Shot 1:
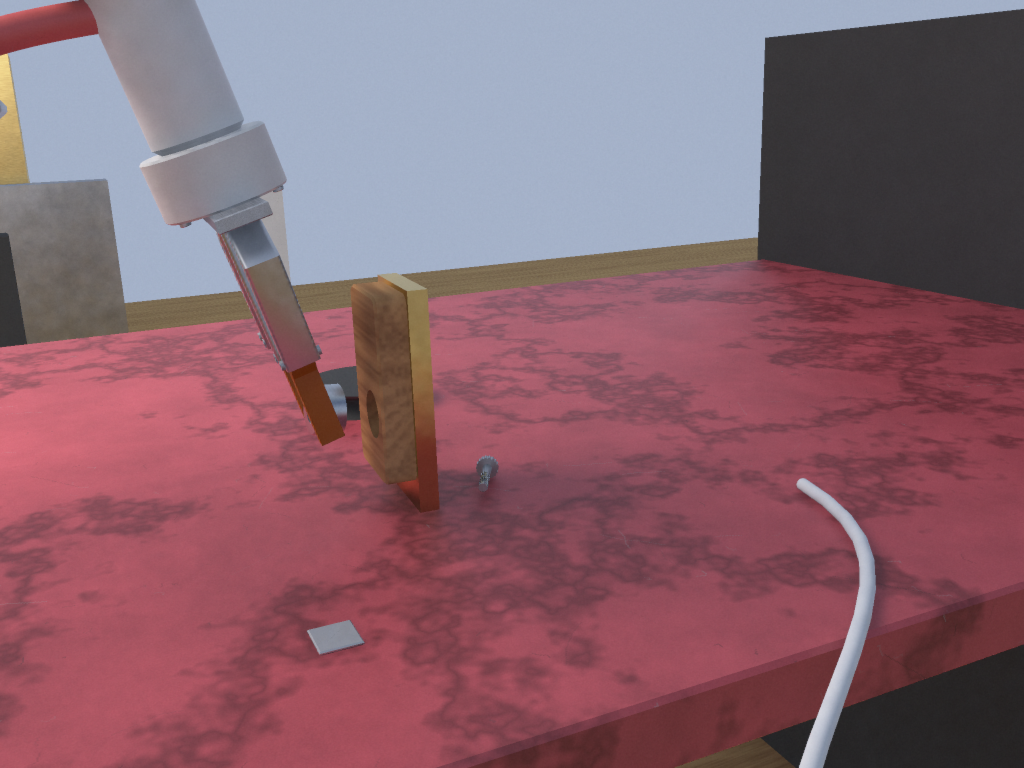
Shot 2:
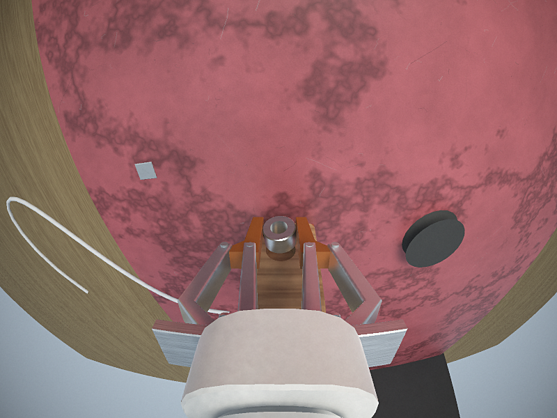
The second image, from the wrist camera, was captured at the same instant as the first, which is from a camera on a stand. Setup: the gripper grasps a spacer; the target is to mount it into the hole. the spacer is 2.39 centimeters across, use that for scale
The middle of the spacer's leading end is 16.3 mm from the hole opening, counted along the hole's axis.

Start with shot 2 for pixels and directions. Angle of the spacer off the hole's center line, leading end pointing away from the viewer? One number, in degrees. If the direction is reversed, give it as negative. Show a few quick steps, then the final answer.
If it were straight, the spacer would be seen about 44° from end-on
It's seen about 40° from end-on
Its tail end leans 44 - 40 = 4° toward the viewer, so its leading end points away from the viewer
=> 4
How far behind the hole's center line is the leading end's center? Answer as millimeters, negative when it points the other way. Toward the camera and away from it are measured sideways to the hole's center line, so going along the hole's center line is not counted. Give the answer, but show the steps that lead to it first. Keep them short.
Shot 2: leading end at [280, 240], hole at [280, 249]
Shot 1: leading end at [339, 408], hole at [372, 414]
Let g be the gap along the axis, d the offset away from shot 2's camera, and s the offset to the right in shot 2
s ≈ 0.1 mm
In shot 2 it looks 6.8 mm out along the axis: 0.67 g + 0.74 d = 6.8
In shot 1 it looks 15.6 mm out along the axis: 0.98 g + 0.07 d + 0.21 s = 15.6
Solving: g = 16.3 mm, d = -5.6 mm
=> -5.6
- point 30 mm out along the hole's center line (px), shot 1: [312, 422]
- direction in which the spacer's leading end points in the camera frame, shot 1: [0.88, -0.08, 0.46]
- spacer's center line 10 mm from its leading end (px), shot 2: [279, 231]
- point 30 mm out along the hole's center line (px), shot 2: [280, 221]
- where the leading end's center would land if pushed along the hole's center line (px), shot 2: [280, 254]
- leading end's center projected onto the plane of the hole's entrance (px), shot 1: [371, 403]
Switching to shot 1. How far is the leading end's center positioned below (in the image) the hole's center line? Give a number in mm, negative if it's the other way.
-5.2
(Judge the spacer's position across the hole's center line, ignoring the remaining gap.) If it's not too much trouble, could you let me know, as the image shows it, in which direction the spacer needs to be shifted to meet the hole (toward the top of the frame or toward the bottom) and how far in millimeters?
Toward the bottom of the frame, 5.2 mm
